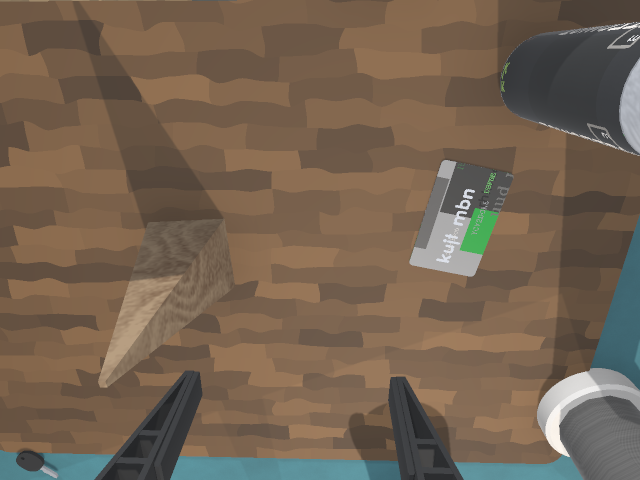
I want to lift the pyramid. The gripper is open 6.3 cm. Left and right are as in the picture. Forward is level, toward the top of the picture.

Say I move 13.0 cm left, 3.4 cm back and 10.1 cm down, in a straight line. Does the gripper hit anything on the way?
Yes.
